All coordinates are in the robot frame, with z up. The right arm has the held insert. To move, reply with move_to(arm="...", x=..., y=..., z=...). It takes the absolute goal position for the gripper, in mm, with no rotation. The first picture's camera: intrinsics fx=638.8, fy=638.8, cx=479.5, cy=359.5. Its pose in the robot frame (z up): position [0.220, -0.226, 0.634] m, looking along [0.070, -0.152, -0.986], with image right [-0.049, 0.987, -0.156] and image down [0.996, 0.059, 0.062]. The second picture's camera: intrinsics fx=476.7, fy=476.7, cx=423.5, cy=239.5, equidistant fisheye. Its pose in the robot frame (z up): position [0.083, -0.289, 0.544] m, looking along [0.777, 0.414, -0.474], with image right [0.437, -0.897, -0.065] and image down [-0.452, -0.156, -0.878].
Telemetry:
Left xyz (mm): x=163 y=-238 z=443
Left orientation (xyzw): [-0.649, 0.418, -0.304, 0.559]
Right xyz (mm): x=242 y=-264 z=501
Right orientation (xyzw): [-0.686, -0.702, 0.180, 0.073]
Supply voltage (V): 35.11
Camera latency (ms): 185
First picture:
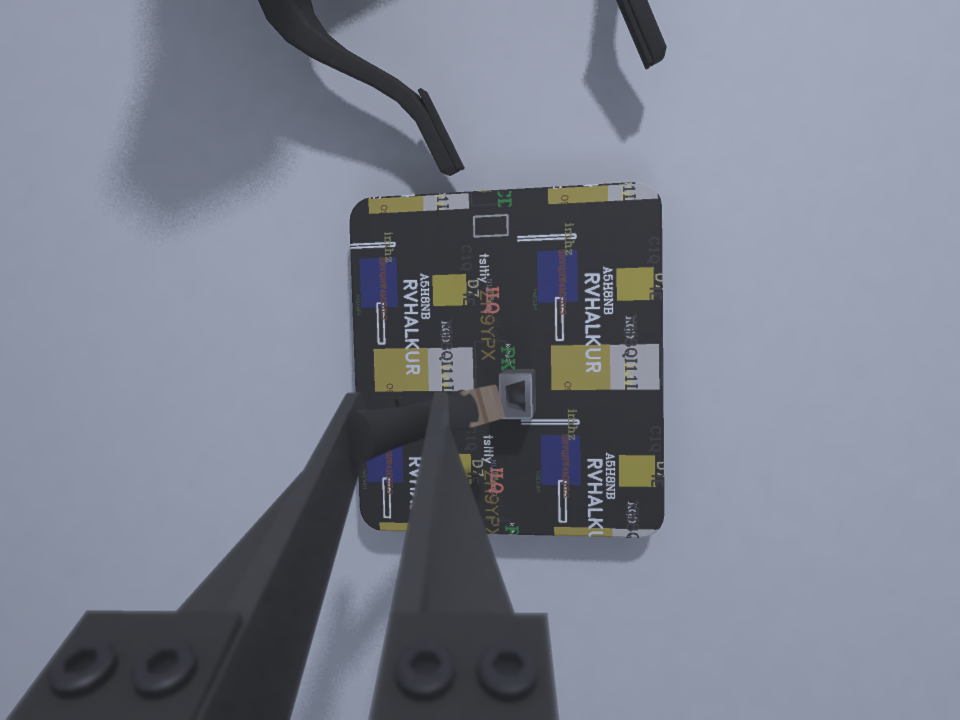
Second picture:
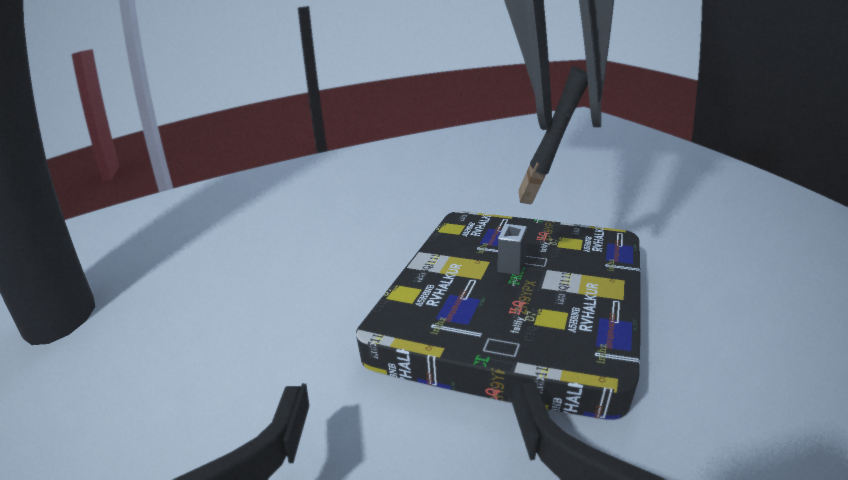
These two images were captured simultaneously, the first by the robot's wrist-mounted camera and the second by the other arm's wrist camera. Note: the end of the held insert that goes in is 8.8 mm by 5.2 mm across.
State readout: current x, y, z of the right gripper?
x=242 y=-264 z=501
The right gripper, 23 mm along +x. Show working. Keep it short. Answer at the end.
Now at x=242 y=-264 z=501
Move by x=23 y=0 z=0
x: 242 + 23 = 265
y: -264 + 0 = -264
z: 501 + 0 = 501
Answer: move_to(arm="right", x=265, y=-264, z=501)
